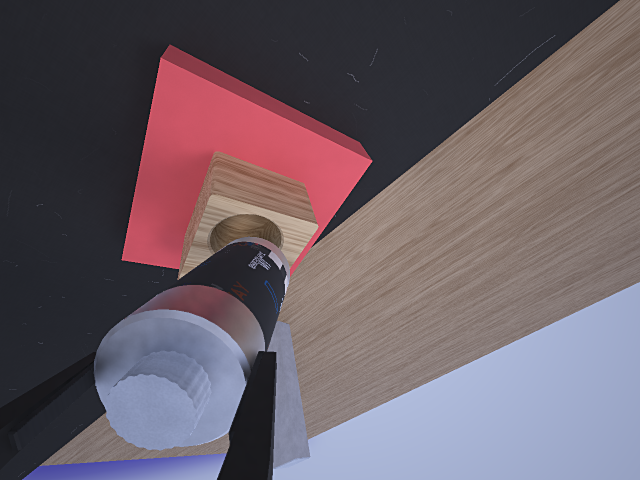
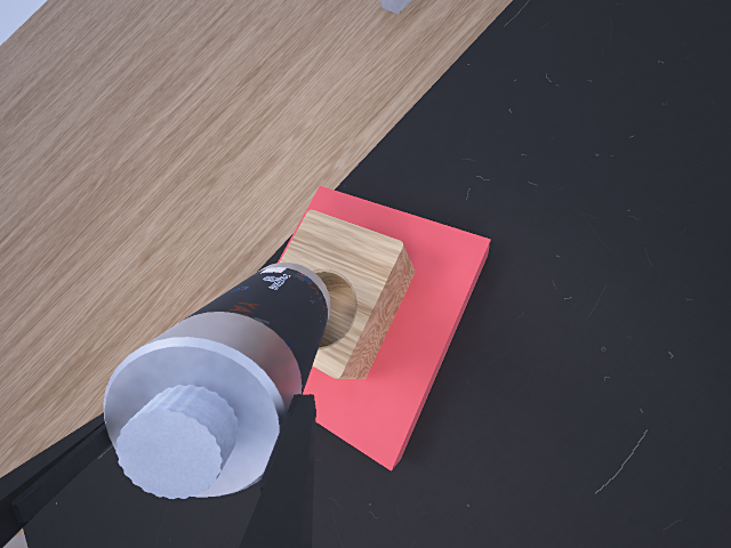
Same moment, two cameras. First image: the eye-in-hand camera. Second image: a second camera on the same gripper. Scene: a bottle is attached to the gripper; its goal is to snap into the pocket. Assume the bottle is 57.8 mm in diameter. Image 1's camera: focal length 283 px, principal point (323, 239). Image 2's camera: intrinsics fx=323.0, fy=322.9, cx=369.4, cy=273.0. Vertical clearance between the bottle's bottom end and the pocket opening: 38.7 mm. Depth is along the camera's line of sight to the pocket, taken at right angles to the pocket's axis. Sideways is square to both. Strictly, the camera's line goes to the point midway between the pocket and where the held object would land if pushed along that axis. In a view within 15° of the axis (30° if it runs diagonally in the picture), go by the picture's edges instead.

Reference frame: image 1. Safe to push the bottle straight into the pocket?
Not yet. Swing the bottle's rear end 15° to the right and 31° away from the viewer, pivoting on its leading end. Shift the bottle 3.5 mm to the left and 5.3 mm away from the viewer. Then slide it straight in.
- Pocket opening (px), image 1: (247, 242)
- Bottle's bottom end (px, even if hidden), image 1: (253, 272)
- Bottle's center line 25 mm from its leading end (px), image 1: (244, 284)
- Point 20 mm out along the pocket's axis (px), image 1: (247, 259)
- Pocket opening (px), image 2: (317, 307)
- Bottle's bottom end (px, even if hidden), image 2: (288, 303)
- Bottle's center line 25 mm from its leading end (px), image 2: (278, 316)
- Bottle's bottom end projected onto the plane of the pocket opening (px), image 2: (313, 314)
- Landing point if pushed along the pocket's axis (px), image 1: (250, 238)
